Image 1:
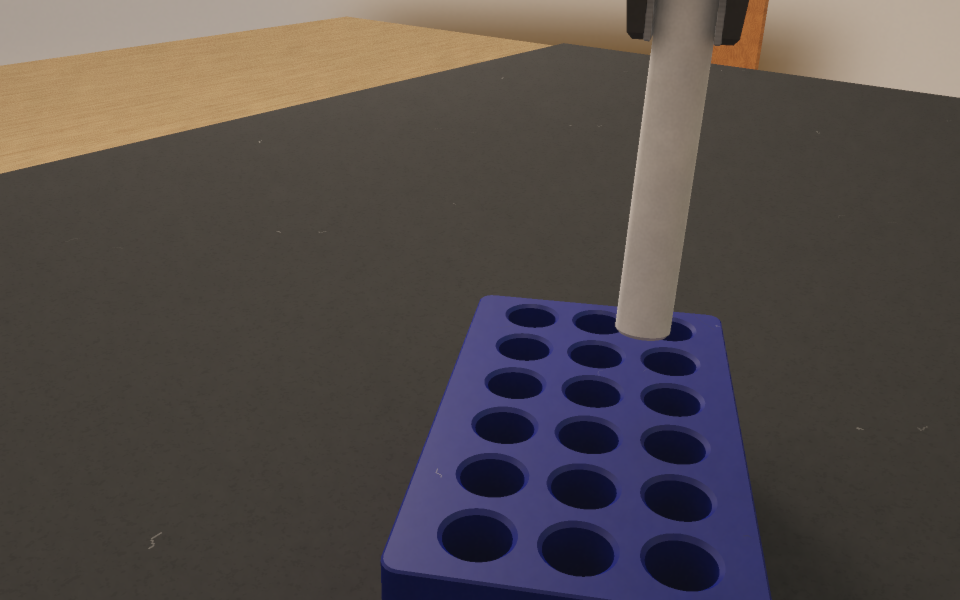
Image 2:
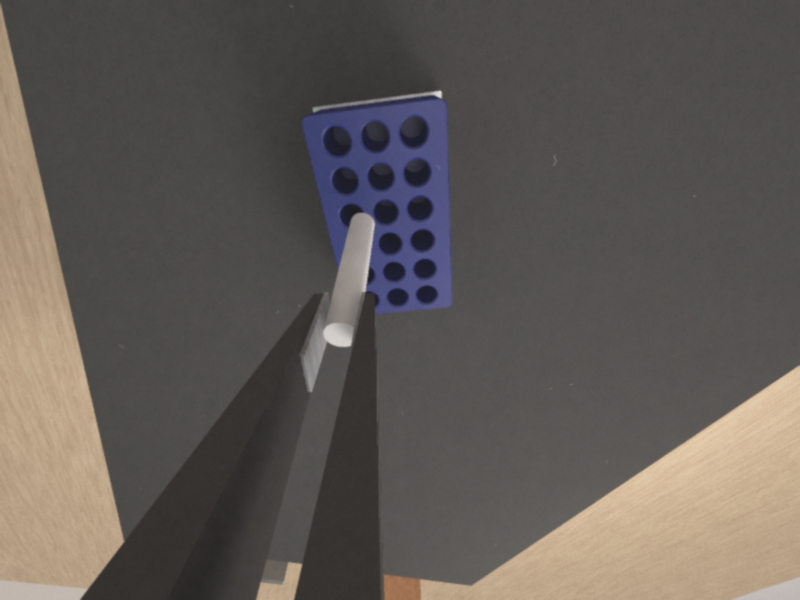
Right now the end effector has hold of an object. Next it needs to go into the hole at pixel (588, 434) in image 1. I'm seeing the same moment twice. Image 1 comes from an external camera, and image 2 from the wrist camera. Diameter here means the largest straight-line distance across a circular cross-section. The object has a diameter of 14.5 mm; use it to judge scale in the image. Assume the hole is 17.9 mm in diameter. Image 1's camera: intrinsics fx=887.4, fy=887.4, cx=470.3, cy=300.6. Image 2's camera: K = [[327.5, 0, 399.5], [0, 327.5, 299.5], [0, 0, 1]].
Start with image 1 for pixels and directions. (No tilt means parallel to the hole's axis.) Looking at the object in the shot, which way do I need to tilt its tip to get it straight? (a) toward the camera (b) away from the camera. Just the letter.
b

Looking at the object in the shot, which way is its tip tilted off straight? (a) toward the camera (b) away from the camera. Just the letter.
a

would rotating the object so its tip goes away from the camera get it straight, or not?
yes

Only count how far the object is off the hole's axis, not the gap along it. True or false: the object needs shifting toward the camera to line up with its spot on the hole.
False

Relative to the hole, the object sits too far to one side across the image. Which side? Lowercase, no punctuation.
right
